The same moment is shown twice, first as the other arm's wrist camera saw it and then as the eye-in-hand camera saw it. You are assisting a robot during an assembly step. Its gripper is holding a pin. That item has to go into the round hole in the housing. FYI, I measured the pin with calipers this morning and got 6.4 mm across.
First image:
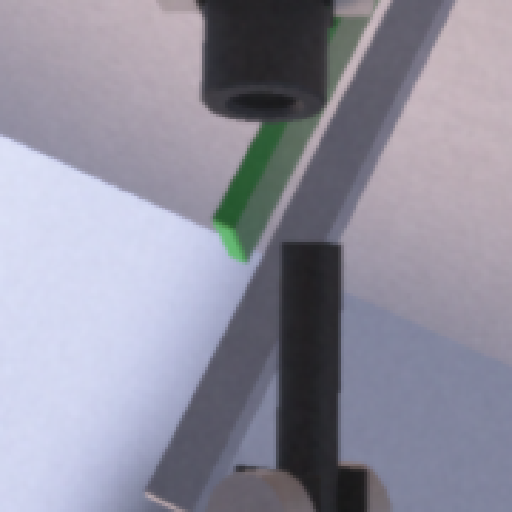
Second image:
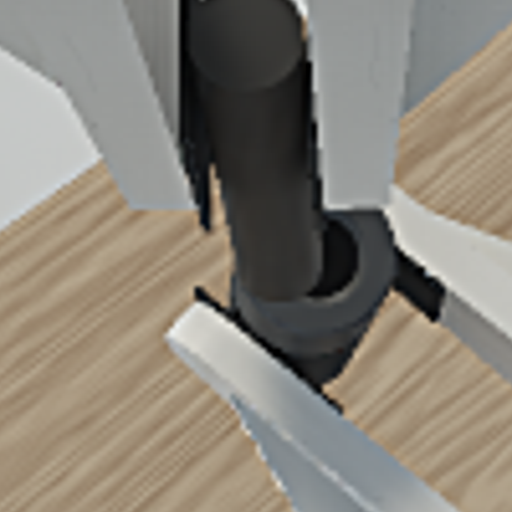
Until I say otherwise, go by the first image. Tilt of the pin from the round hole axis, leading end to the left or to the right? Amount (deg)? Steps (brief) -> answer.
Leading end at [311, 243]
20 mm back along its center line: [307, 441]
If it were straight, that would be at [308, 442]
The difference has a component of 0.6 px to the left
At about 10.02 px/mm, that's 0.6 / 10.02 = 0.1 mm
Its tail end leans asin(0.1 / 20) = 0° that way
=> 0°
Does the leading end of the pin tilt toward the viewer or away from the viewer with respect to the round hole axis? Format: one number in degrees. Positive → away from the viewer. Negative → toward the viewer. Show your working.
If it were straight, the pin would be seen about 79° from end-on
It's seen about 86° from end-on
Its tail end leans 86 - 79 = 7° away from the viewer, so its leading end points toward the viewer
=> -7
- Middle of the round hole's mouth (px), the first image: [264, 105]
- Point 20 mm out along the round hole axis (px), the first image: [259, 295]
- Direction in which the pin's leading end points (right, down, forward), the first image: [0.02, -1.00, 0.08]
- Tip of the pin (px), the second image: [279, 261]
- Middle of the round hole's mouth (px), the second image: [317, 254]
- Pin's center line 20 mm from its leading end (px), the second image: [266, 172]
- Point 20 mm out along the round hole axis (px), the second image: [337, 198]
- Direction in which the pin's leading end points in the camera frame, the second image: [0.00, 0.17, 0.99]
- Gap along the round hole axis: 14.5 mm
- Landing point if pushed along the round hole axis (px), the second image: [269, 296]
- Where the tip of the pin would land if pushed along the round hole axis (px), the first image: [313, 108]
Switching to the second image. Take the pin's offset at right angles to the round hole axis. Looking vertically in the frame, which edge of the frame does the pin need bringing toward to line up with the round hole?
The top edge
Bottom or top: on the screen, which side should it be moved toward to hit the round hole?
top
